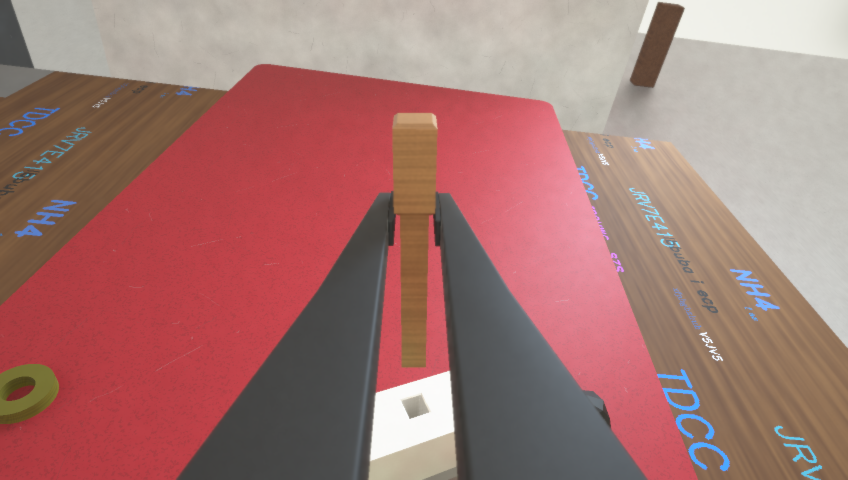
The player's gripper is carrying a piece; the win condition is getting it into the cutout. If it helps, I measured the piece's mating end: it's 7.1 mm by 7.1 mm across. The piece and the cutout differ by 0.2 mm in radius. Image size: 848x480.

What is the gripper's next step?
Tilt the piece's rear end 6° right and 5° closer to the camera, pivoting on its tip. Twist it 24° counterclockwise, as seen from its rear end. Move the piece 3 mm right and 2 mm farther from the camera. Then push it straight in.
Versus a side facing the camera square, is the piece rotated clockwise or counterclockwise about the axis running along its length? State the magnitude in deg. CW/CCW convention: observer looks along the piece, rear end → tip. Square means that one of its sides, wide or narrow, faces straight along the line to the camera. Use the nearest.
0°
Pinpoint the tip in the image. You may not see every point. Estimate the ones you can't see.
[413, 359]
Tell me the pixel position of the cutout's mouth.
[415, 405]
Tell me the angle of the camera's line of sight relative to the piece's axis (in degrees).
46
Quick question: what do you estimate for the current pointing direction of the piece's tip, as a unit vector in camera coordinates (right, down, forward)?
[-0.01, 0.86, 0.51]
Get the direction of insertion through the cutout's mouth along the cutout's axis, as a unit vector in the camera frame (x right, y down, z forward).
[-0.11, 0.80, 0.59]
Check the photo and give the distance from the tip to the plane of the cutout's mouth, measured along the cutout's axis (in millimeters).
25
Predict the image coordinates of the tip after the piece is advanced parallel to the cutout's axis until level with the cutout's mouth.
[406, 409]
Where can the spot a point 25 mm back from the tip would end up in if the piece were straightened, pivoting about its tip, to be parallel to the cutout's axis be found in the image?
[423, 298]
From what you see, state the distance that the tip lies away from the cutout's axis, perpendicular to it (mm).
3
